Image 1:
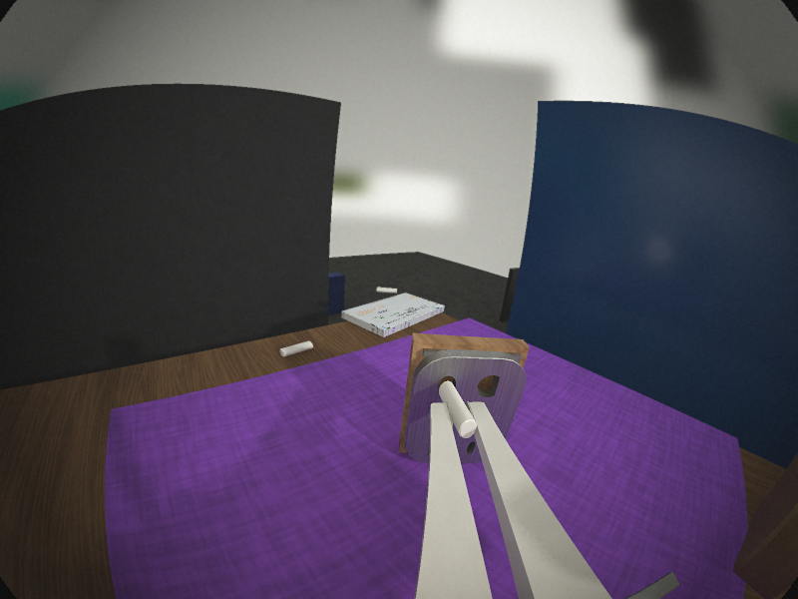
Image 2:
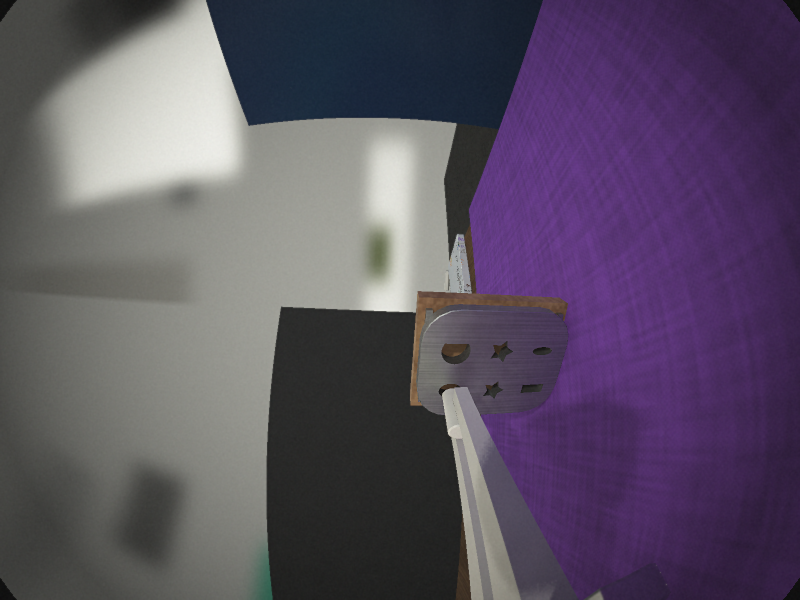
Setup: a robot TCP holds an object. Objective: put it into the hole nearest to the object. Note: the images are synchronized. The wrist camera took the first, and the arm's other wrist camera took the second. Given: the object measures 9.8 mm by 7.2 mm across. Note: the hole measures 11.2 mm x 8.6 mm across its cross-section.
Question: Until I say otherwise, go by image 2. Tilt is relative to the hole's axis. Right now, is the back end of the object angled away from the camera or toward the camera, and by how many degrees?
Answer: Toward the camera, 8 degrees

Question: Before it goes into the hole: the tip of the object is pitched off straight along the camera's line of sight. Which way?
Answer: Away from the lens

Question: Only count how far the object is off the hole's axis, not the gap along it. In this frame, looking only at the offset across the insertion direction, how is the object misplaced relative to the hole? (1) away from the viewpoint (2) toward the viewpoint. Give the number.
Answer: 1
